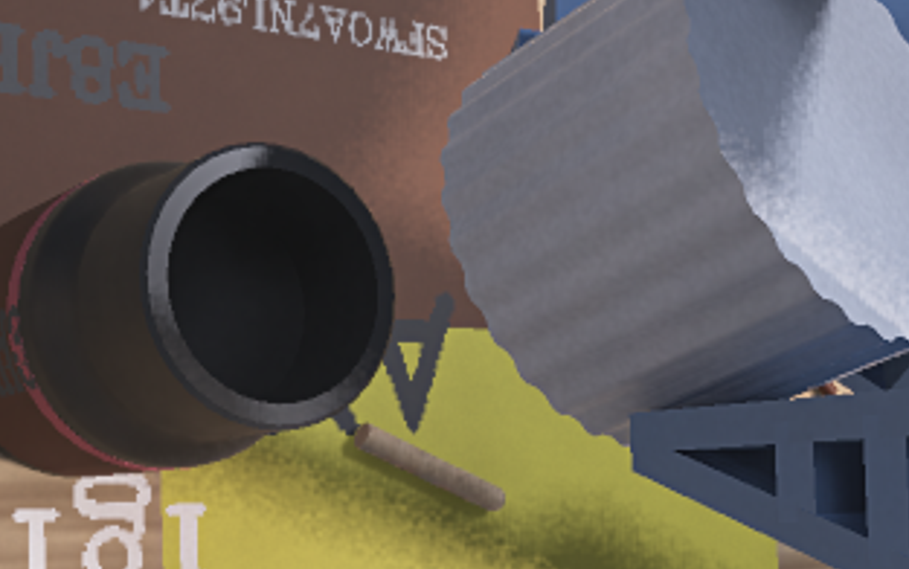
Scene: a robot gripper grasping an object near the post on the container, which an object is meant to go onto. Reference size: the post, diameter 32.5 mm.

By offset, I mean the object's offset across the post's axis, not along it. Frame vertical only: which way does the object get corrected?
Toward the top
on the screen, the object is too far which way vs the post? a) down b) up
a
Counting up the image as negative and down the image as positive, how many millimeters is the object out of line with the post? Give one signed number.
+4.7 mm
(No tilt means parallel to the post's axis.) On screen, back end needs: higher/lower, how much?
Lower, 12°
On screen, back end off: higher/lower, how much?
Higher, 12°
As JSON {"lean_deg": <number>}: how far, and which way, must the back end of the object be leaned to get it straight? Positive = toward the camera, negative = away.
{"lean_deg": 12}
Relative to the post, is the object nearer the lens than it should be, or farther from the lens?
Farther
